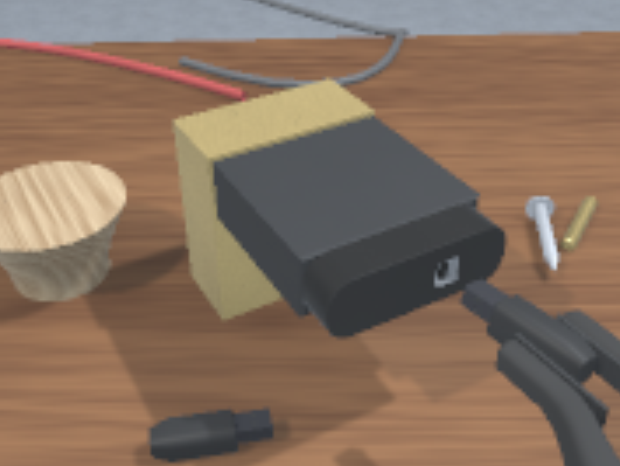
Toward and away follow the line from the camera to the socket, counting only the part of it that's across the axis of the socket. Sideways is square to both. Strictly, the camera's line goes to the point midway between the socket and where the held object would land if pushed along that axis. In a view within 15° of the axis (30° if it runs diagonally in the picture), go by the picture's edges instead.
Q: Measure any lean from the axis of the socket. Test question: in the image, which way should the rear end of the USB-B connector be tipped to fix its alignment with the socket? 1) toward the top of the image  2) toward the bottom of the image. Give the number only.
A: 2
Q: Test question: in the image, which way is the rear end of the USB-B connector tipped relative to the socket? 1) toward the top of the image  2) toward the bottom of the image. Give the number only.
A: 1
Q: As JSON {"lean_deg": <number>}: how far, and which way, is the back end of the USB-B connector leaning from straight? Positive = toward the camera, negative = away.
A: {"lean_deg": -4}
